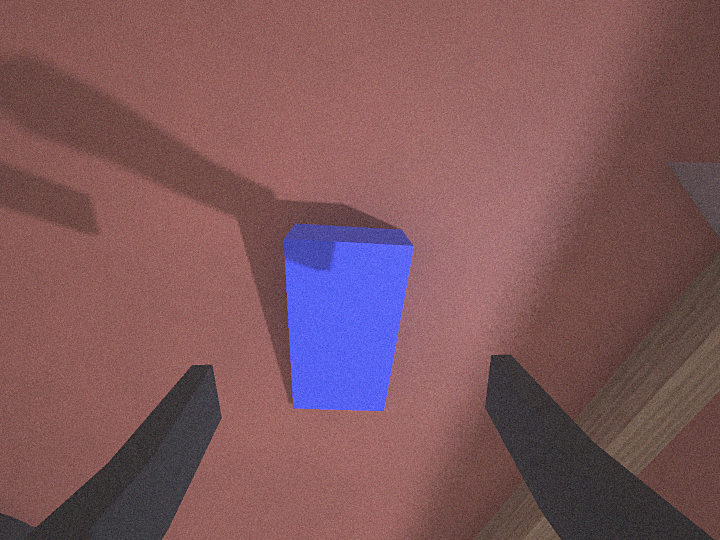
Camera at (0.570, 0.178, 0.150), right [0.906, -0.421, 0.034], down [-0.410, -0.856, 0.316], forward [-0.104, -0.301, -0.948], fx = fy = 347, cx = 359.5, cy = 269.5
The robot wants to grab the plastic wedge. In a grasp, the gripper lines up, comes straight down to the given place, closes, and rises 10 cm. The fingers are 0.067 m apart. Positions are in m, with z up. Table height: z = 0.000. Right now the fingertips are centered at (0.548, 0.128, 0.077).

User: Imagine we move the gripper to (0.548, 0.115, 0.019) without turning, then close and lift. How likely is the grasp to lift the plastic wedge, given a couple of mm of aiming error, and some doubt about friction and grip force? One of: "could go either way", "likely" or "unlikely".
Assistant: could go either way

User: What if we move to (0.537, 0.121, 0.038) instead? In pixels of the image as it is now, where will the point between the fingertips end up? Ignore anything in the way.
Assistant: (331, 344)

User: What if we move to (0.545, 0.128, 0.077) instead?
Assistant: (343, 391)

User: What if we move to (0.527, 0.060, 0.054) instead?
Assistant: (377, 503)

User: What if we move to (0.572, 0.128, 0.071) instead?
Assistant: (438, 335)
